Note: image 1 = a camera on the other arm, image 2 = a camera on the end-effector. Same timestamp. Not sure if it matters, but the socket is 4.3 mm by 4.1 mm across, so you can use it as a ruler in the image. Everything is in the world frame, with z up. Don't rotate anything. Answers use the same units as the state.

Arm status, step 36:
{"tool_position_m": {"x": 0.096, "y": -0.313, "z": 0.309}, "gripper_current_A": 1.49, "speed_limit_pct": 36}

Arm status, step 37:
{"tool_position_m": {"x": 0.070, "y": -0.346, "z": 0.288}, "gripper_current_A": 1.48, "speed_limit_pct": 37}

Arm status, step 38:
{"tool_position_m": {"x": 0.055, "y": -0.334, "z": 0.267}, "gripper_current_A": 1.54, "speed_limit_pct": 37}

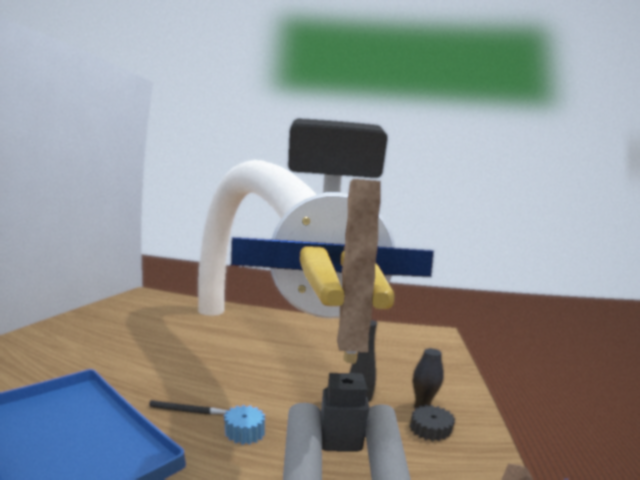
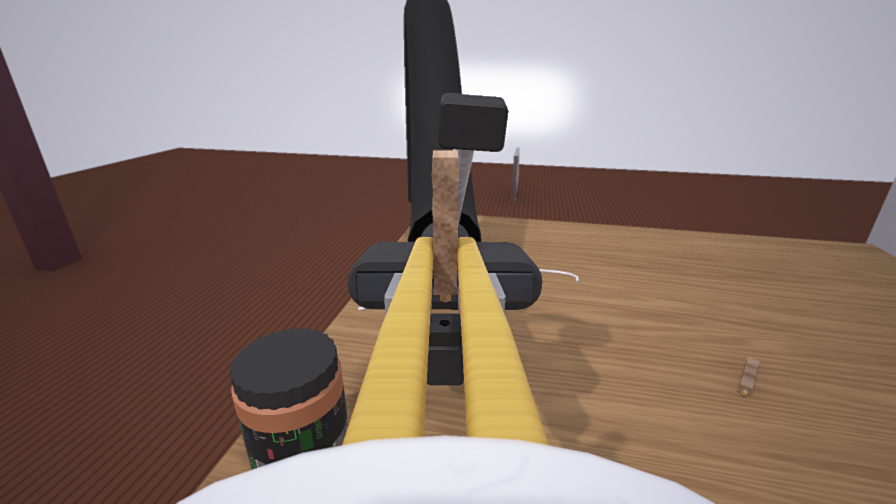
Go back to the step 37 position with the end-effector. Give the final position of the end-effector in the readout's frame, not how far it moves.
{"x": 0.070, "y": -0.346, "z": 0.288}
